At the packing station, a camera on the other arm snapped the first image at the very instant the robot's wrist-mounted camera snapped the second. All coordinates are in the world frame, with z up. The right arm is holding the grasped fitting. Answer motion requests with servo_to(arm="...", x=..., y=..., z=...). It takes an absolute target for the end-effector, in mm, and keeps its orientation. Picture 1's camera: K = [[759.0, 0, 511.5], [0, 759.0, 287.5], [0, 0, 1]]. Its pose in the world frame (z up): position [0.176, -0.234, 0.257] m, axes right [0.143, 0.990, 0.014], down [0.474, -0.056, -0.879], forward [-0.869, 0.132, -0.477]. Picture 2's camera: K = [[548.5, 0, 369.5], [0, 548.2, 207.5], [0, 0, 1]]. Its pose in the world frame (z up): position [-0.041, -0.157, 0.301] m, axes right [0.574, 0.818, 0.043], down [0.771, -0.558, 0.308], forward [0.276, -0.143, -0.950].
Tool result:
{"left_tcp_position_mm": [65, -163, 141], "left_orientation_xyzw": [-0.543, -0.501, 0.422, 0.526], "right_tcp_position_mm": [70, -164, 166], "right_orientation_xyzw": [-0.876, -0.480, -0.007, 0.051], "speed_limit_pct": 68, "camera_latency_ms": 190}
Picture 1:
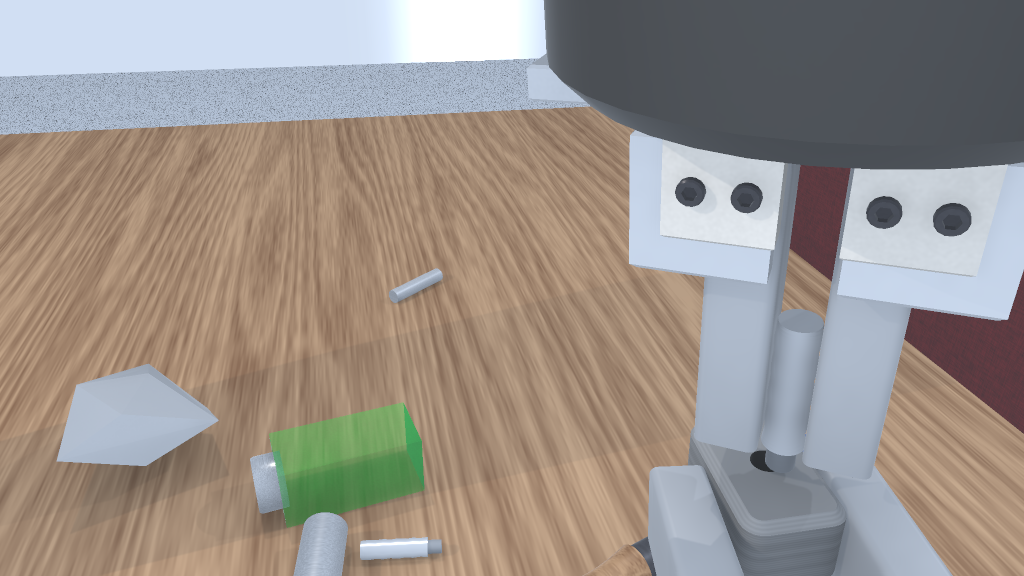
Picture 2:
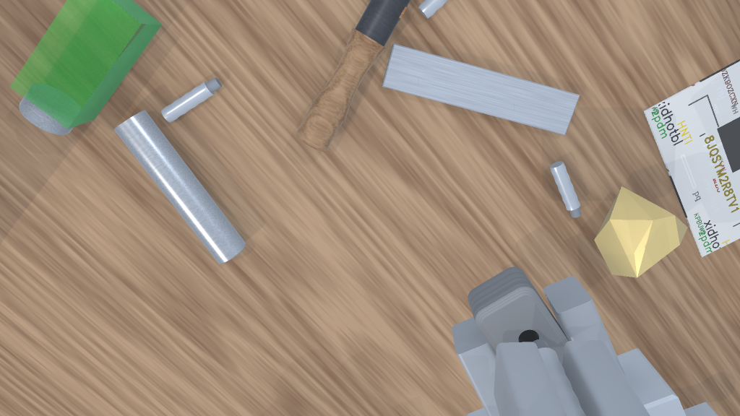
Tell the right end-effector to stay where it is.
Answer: servo_to(arm="right", x=70, y=-164, z=166)
